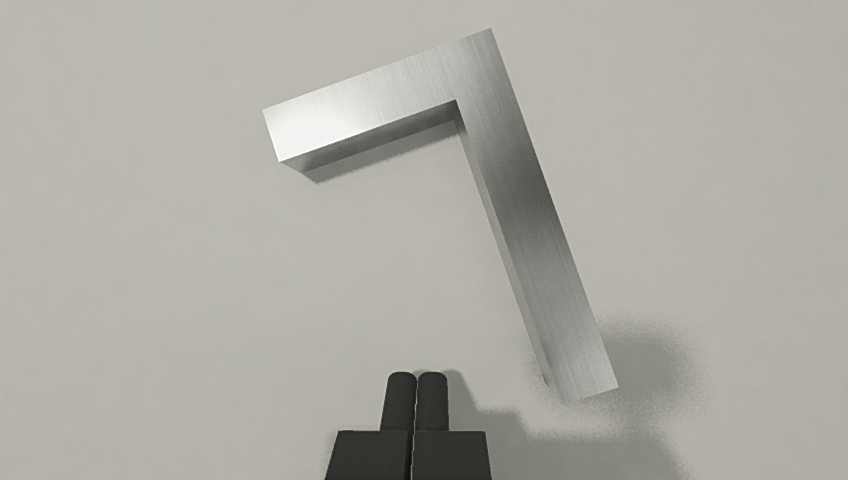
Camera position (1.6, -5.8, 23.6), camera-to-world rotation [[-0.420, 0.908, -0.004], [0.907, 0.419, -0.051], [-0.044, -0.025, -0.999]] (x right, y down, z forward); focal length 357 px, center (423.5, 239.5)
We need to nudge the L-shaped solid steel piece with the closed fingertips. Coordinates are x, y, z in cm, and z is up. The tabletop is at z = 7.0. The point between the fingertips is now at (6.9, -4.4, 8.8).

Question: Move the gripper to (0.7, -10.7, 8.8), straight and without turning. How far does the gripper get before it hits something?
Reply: All the way

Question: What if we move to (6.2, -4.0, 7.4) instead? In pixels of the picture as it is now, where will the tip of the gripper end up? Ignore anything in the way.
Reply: (432, 357)

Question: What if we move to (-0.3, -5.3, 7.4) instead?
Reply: (467, 215)
